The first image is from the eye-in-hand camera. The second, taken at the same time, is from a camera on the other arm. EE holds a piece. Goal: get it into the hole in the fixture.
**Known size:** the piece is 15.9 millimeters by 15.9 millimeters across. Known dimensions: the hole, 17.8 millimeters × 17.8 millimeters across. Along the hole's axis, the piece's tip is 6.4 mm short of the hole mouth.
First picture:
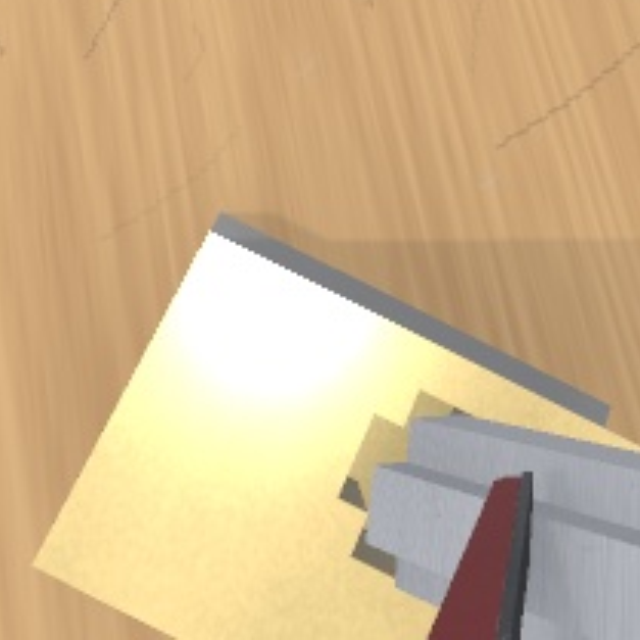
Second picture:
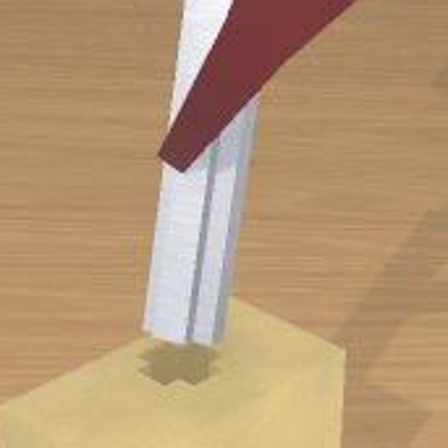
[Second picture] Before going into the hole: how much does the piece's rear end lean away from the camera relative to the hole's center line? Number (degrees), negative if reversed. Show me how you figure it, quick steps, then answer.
If it were straight, the piece would be seen about 61° from end-on
It's seen about 79° from end-on
Its rear end leans 79 - 61 = 18° away from the camera, so its tip points toward the camera
Final answer: 18
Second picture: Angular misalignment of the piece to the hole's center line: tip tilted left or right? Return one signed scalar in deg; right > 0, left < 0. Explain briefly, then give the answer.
Tip at (182, 335)
50 mm back along its center line: (215, 101)
If it were straight, that would be at (178, 113)
The difference has a component of 38.2 px right
At about 4.98 px/mm, that's 38.2 / 4.98 = 7.7 mm
Its rear end leans asin(7.7 / 50) = 9° that way, so its tip points left
Final answer: -9
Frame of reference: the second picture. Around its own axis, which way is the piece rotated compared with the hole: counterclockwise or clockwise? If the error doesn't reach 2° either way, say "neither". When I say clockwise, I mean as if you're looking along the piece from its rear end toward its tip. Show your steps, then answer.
Across its tip, its midline runs from (149, 328) to (216, 343)
Matched to the hole, that would run from (157, 327) to (209, 344)
So it's rolled about 22° counterclockwise
Final answer: counterclockwise
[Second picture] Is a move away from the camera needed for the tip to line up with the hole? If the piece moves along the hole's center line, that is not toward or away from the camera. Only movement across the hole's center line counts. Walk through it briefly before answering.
Tip at (182, 335), hole at (179, 363)
Gap along the axis ≈ 6.4 mm
Pushed straight in, it lands at (183, 361)
Its miss has a component of 1.6 px away from the camera
Scale that way ≈ 2.32 px/mm
Offset = 1.6 / 2.32 = 0.7 mm
Final answer: no
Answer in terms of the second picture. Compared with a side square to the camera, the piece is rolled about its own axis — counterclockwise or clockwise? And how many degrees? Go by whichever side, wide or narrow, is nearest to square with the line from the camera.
21° clockwise
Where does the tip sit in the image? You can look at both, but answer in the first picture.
(429, 497)
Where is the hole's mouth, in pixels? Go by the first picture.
(417, 485)
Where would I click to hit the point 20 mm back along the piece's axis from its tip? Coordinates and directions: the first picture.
(507, 522)
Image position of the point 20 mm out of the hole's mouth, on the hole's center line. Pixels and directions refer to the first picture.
(432, 510)
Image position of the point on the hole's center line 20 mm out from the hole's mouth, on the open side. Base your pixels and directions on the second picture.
(178, 281)
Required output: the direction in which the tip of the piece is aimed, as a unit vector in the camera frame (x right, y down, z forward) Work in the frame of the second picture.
[-0.17, 0.95, 0.26]
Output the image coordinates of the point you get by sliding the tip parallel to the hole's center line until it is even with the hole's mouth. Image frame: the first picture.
(425, 489)
